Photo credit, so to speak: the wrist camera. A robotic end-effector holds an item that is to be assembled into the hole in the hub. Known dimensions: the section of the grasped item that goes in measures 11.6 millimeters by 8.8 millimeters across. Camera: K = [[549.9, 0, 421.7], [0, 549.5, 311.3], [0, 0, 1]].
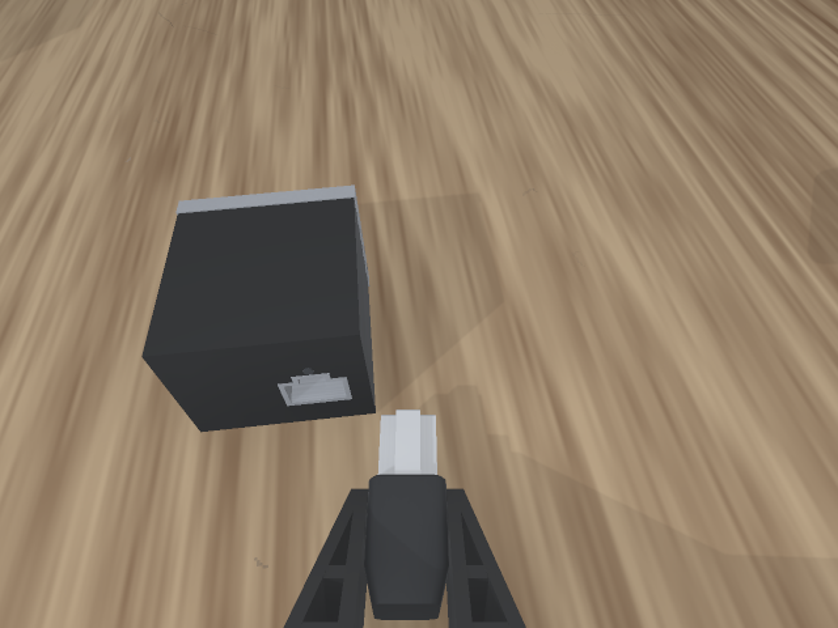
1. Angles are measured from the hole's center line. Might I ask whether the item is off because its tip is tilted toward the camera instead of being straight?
No

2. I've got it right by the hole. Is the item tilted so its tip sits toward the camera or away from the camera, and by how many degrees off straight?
Tip away from the camera, 3°

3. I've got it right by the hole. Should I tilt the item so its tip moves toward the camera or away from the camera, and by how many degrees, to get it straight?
Tip toward the camera, 3°

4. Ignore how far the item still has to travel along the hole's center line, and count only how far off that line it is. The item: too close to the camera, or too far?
Too far

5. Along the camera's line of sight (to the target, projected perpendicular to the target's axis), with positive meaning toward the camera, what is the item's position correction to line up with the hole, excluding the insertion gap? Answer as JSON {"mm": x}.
{"mm": 3.5}

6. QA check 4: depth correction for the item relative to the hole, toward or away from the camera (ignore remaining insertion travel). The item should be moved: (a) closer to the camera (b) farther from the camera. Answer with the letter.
a

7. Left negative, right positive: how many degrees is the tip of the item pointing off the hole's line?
6°

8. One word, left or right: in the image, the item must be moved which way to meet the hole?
left

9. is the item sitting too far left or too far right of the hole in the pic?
too far right
